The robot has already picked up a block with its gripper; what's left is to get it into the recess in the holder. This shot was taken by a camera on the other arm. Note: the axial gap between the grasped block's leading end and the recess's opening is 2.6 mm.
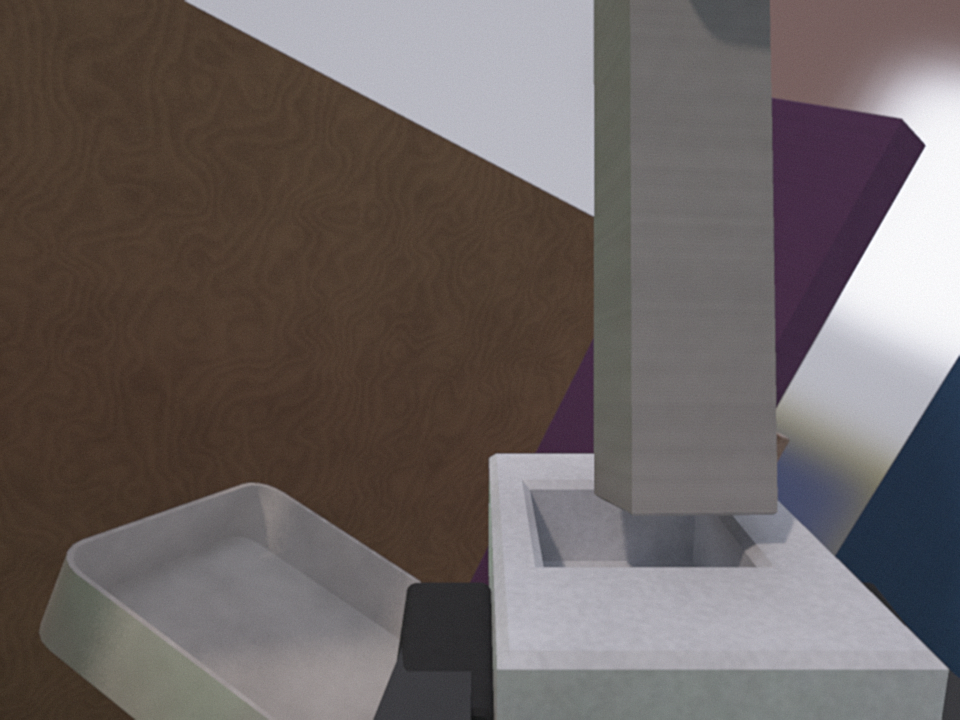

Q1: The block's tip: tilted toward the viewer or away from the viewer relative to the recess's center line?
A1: toward
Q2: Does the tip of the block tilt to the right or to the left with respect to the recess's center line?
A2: right
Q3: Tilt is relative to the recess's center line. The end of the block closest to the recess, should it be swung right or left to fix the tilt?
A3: It should be swung left.
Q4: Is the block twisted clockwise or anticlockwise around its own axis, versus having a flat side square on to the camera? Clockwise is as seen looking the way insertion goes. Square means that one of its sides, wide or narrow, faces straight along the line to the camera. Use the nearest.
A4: anticlockwise
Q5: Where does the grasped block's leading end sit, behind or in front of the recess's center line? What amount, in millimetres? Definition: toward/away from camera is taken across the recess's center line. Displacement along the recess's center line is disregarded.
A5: in front, 1 mm
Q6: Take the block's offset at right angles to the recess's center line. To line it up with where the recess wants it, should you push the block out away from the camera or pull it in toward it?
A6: Push out
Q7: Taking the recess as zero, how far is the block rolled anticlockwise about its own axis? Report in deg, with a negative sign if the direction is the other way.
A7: 5
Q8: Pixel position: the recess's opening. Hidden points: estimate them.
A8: (630, 517)
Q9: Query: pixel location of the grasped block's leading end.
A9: (678, 505)
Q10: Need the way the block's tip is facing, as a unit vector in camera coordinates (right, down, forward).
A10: [-0.01, 1.00, -0.05]
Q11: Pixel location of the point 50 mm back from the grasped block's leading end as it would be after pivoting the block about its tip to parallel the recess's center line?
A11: (706, 38)
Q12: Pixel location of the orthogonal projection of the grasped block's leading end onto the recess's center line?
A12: (631, 496)
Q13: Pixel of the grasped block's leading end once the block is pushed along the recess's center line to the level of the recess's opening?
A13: (676, 526)
